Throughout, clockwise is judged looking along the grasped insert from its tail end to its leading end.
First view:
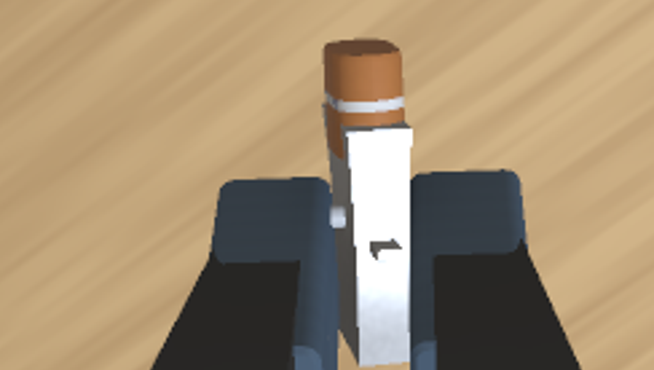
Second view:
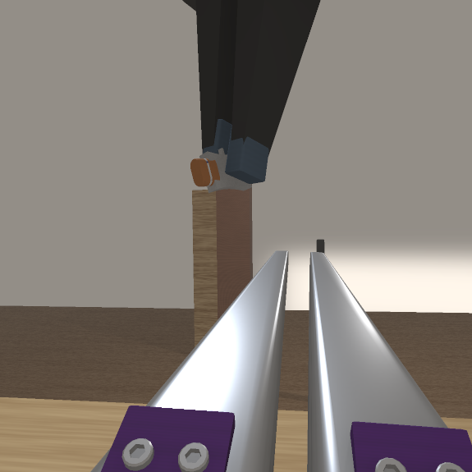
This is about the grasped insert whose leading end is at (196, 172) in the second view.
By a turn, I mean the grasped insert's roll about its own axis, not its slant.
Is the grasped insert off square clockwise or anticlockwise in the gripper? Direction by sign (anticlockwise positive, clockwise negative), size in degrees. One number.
-11
